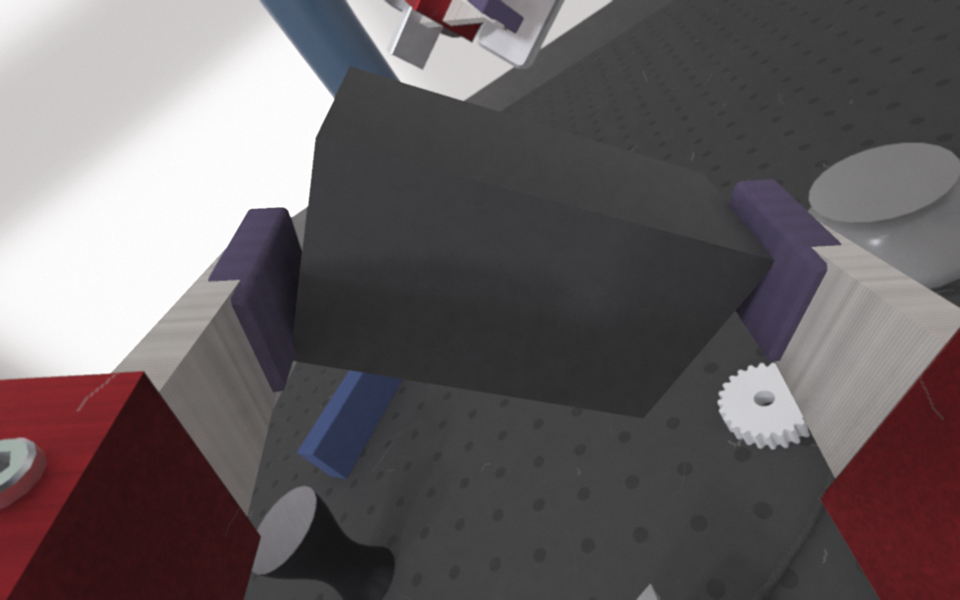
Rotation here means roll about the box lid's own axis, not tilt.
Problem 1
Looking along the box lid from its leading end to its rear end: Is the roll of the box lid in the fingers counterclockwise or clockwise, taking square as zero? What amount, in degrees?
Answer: 20° counterclockwise
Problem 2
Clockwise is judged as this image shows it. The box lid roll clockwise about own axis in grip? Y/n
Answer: yes
